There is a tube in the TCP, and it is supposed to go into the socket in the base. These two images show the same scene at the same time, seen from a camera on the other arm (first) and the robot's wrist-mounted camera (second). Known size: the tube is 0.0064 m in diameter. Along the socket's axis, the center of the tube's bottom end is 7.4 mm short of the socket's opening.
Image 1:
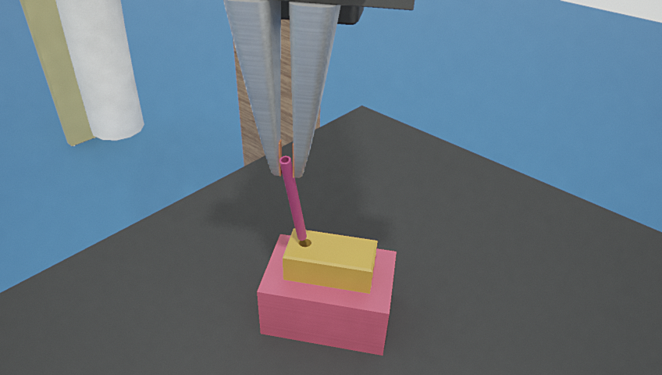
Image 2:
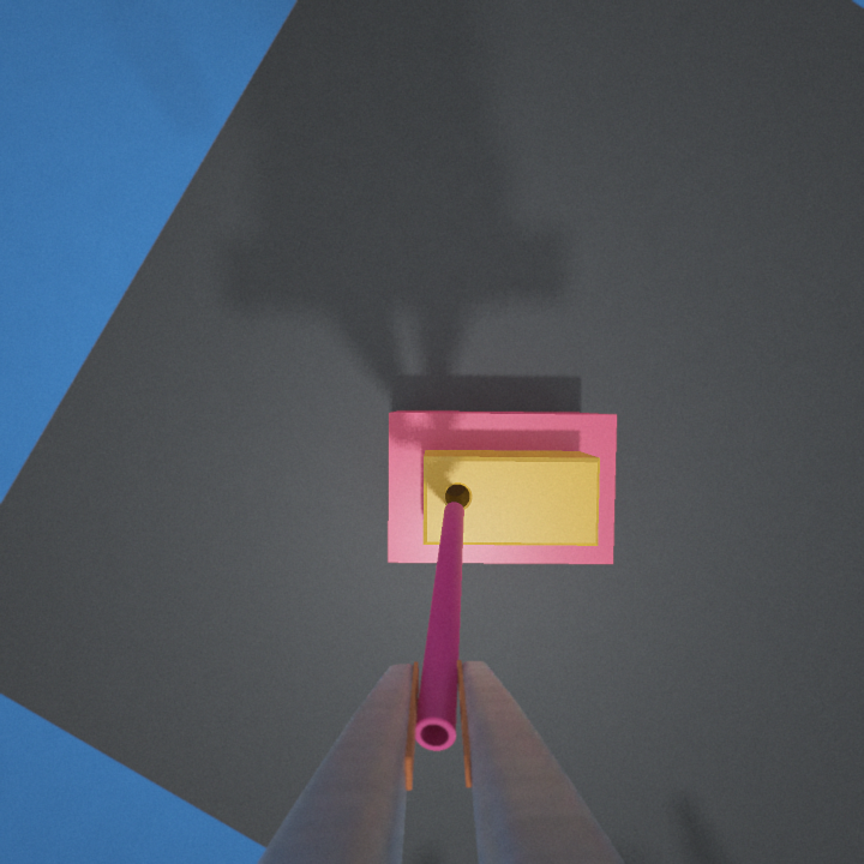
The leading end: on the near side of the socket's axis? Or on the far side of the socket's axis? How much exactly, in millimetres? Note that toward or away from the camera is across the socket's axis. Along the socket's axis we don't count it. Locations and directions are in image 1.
Near side, 2.5 mm
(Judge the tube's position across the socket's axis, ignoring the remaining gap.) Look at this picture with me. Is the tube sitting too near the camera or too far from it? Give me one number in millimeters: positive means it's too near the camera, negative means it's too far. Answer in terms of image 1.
+2.5 mm
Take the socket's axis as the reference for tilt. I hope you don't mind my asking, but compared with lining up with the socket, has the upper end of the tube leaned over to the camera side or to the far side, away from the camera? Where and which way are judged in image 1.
Camera side
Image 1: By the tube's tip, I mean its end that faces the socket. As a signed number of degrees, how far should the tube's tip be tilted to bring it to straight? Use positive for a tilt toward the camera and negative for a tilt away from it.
+12°
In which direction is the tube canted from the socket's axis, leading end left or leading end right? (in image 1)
Right
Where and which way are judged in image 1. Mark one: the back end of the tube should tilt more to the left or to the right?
right
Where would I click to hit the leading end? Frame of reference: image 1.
[302, 236]
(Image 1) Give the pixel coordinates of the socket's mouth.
[305, 242]
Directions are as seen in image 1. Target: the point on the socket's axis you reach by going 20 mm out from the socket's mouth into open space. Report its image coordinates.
[305, 219]
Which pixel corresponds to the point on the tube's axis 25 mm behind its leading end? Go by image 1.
[296, 213]
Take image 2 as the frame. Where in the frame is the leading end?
[454, 511]
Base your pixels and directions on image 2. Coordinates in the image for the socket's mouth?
[457, 496]
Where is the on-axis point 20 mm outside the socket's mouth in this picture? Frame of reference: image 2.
[461, 512]
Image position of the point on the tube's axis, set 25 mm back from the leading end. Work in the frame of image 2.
[450, 556]
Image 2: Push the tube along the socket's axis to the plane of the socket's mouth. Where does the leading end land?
[453, 505]
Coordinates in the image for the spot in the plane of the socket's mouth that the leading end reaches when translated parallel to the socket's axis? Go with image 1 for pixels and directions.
[302, 244]
